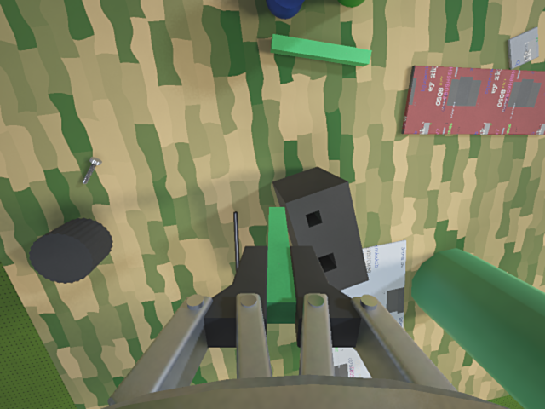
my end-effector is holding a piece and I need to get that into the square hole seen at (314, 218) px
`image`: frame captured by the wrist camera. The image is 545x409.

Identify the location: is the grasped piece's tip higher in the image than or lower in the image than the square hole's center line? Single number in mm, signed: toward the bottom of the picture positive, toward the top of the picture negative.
-6.9

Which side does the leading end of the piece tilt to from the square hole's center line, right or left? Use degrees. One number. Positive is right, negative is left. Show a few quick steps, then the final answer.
Leading end at [276, 213]
50 mm back along its center line: [279, 267]
If it were straight, that would be at [296, 257]
The difference has a component of 16.7 px left
At about 2.51 px/mm, that's 16.7 / 2.51 = 6.7 mm
Its back end leans asin(6.7 / 50) = 8° that way, so its leading end points right
So: 8

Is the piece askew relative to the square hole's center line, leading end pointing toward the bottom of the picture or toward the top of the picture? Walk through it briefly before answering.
Leading end at [276, 213]
50 mm back along its center line: [279, 267]
If it were straight, that would be at [296, 257]
The difference has a component of 10.4 px toward the bottom of the picture
At about 2.25 px/mm, that's 10.4 / 2.25 = 4.6 mm
Its back end leans asin(4.6 / 50) = 5° that way, so its leading end points toward the top of the picture
So: up

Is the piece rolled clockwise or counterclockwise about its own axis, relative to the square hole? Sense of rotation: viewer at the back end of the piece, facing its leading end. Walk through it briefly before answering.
Across its leading end, its midline runs from [269, 213] to [284, 213]
Matched to the square hole, that would run from [269, 216] to [284, 211]
So it's rolled about 17° clockwise
So: clockwise
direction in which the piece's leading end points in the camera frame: [0.00, -0.39, 0.92]
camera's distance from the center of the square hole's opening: 15.7 cm
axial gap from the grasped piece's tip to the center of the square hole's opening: 6.7 mm
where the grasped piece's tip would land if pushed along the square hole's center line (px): [275, 210]
